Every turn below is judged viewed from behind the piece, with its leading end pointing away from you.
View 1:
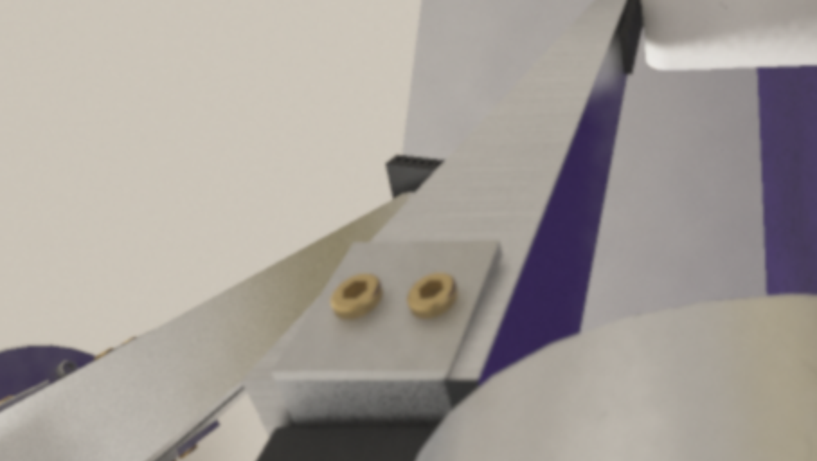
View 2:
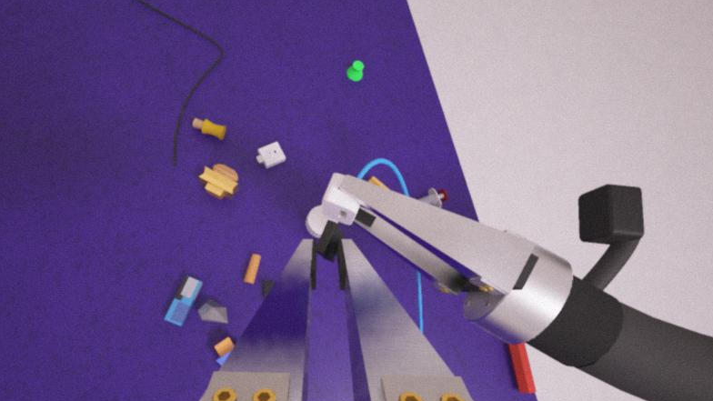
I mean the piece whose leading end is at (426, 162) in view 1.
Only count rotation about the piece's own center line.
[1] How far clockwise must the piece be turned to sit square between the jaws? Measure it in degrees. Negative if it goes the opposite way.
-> 14.5
